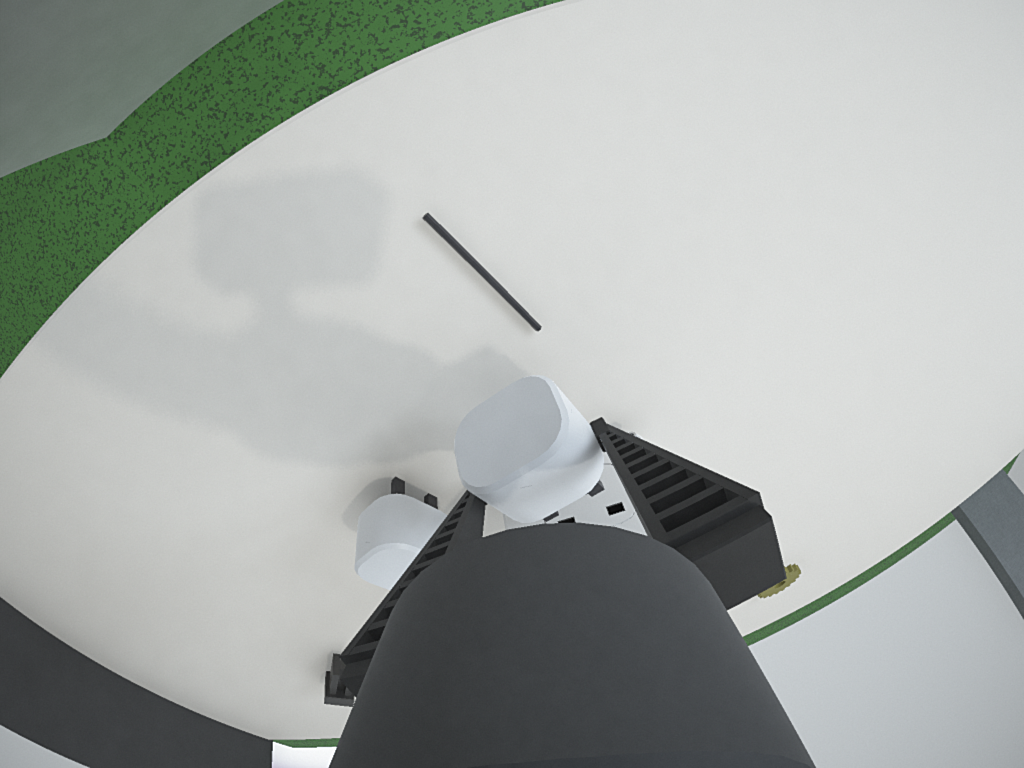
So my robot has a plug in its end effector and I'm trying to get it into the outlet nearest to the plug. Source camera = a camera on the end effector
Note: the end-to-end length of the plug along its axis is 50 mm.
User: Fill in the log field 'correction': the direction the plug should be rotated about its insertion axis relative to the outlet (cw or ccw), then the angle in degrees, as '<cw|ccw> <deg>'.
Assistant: cw 2
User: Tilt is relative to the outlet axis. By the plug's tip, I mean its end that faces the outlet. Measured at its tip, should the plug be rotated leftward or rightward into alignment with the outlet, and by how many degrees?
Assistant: Leftward, 19°
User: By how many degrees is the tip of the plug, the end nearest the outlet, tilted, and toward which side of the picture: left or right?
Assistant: 19° to the right
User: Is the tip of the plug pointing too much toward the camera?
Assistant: No
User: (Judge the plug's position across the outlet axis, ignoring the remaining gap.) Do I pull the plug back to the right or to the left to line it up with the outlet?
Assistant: right
